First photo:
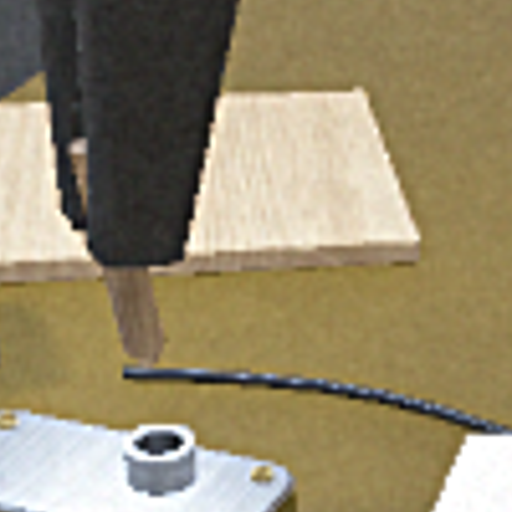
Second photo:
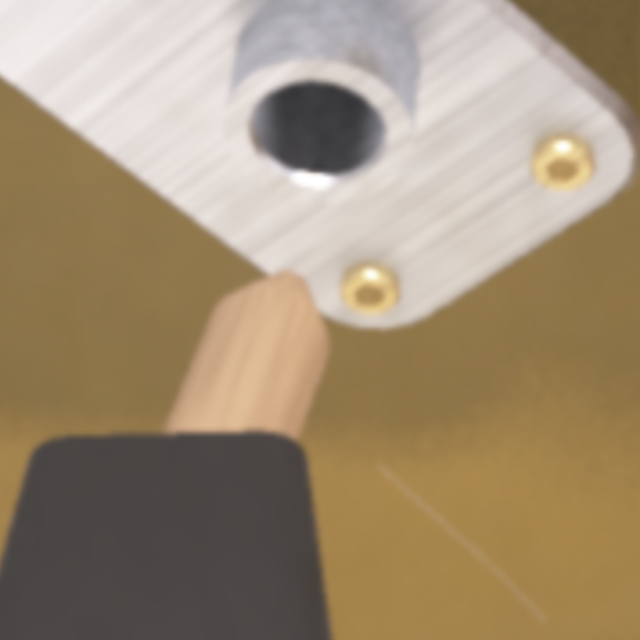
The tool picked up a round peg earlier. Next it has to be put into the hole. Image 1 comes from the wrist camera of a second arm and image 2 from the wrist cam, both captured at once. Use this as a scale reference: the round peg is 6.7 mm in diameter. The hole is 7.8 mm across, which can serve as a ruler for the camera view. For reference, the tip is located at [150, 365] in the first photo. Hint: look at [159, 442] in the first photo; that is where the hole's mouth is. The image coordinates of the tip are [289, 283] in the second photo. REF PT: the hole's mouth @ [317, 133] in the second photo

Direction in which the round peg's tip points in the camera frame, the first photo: [0.15, 0.84, 0.53]
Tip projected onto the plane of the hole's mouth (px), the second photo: [313, 124]
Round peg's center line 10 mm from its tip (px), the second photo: [240, 412]
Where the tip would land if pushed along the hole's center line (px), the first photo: [156, 440]
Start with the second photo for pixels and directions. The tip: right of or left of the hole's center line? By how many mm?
Left, 0.4 mm
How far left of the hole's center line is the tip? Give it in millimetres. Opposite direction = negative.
0.4
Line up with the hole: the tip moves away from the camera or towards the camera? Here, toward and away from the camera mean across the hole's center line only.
Away
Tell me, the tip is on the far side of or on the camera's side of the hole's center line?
Camera's side
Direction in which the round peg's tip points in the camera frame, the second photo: [0.26, -0.66, 0.71]
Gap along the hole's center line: 13.5 mm
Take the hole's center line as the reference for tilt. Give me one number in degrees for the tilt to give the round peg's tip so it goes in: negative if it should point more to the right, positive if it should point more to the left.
+9.3°
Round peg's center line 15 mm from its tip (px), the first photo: [128, 281]
